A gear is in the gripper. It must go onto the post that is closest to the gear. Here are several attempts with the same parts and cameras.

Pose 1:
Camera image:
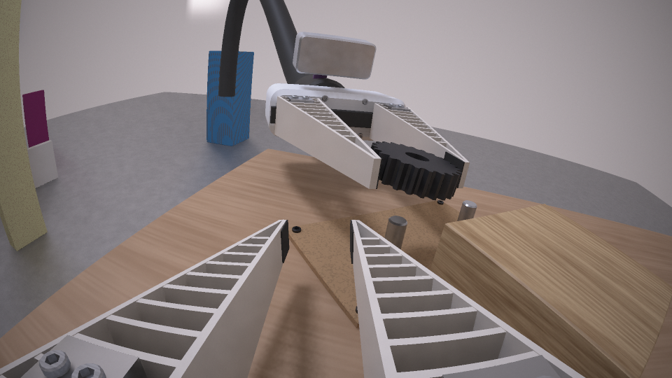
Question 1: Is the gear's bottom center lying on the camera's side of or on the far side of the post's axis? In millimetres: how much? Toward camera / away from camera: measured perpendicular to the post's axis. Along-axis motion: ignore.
camera's side, 1 mm
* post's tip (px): (398, 219)

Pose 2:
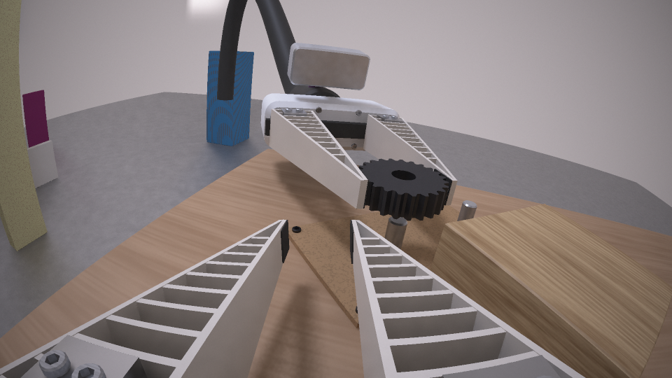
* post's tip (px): (398, 219)

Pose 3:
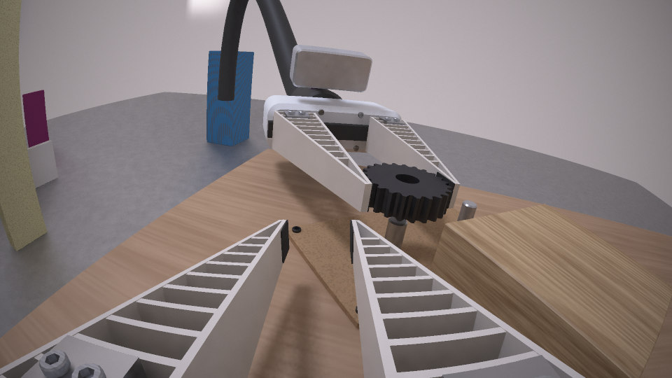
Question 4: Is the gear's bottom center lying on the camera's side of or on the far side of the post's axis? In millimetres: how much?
0 mm
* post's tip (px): (398, 219)
